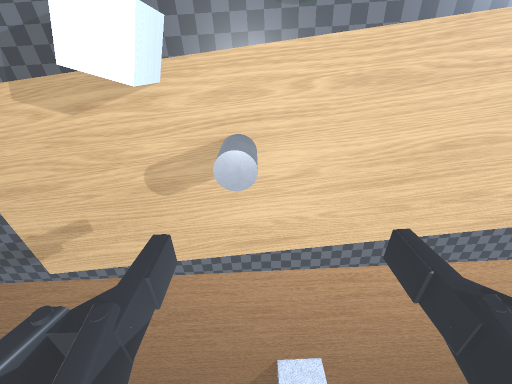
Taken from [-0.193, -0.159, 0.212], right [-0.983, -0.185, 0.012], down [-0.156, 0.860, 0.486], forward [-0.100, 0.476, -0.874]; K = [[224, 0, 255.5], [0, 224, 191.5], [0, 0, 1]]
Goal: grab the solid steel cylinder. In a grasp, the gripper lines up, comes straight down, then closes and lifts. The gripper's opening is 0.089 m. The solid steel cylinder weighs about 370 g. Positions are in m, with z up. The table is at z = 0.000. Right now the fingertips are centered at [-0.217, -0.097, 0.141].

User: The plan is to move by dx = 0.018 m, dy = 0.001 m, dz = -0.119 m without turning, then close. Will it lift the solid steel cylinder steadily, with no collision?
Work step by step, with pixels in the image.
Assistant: Open fingertips: [194, 151] and [296, 148]
Their height above the table: 0.023 m
Way in: clear.
The fingers overlap it by 0.025 m from their tips.
Width at the pads: 0.035 m
Once gripped, the pads press on it about 10° from head-on.
Weight: about 370 g
Center of mass: [237, 160], 0.010 m horizontally from the middle of where it's gripped
The pads can hold that.
Answer: Yes
